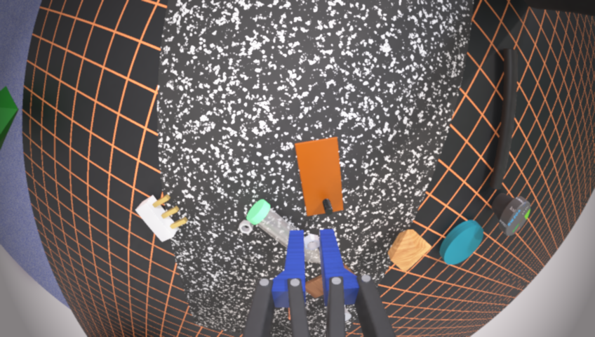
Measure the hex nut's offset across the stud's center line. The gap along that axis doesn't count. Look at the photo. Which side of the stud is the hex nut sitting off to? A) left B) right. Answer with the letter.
A

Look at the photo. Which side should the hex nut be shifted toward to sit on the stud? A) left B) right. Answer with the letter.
B

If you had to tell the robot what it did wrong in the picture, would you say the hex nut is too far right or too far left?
I'd say it's too far left.

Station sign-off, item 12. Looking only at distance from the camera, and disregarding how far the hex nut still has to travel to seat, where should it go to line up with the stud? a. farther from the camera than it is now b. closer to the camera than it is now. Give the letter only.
b
